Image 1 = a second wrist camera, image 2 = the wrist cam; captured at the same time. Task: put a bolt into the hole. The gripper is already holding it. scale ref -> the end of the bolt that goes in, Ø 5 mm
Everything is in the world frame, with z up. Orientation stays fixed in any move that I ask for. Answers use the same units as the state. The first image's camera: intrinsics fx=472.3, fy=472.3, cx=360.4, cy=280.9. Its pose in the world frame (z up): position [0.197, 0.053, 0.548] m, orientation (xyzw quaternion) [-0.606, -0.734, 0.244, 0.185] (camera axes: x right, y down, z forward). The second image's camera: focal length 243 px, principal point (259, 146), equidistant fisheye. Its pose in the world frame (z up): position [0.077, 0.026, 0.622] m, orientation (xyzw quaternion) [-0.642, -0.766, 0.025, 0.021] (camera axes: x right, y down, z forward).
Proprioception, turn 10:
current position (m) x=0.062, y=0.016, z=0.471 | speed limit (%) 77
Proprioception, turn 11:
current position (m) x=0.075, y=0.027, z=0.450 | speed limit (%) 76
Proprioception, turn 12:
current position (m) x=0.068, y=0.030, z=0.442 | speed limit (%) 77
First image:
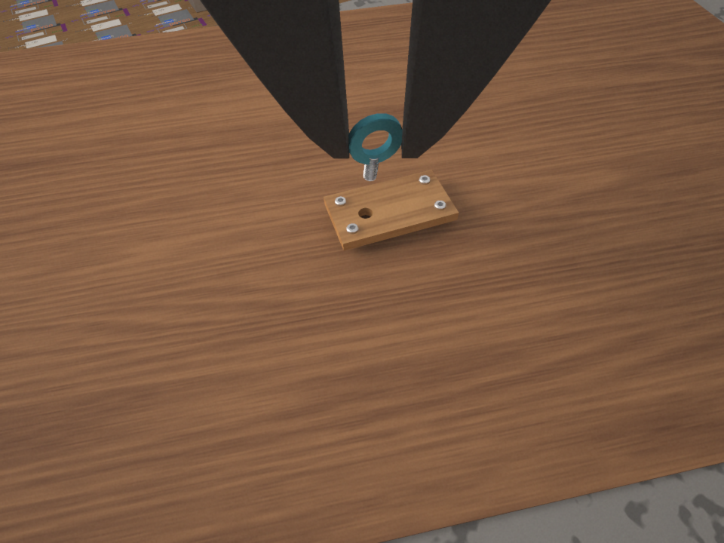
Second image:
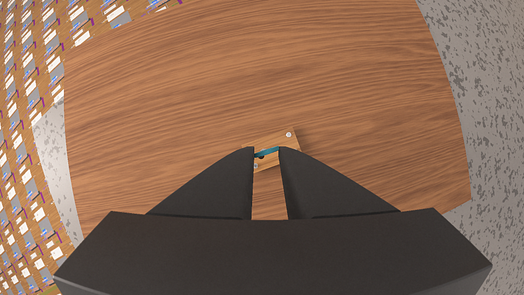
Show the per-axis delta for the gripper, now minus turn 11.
x=-0.007, y=0.003, z=-0.008
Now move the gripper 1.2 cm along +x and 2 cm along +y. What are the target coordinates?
x=0.080, y=0.050, z=0.442
